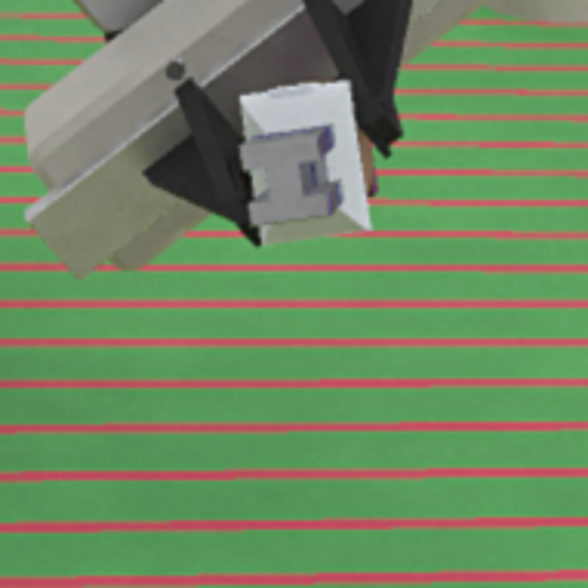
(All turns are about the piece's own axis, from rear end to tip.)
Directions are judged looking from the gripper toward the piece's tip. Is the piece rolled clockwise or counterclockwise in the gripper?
Counterclockwise

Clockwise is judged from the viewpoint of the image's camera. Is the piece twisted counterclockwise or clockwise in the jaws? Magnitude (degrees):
29 deg clockwise

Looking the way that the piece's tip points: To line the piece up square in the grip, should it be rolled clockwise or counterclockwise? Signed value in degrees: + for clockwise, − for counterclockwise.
29

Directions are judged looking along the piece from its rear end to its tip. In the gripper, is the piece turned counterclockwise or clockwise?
Counterclockwise
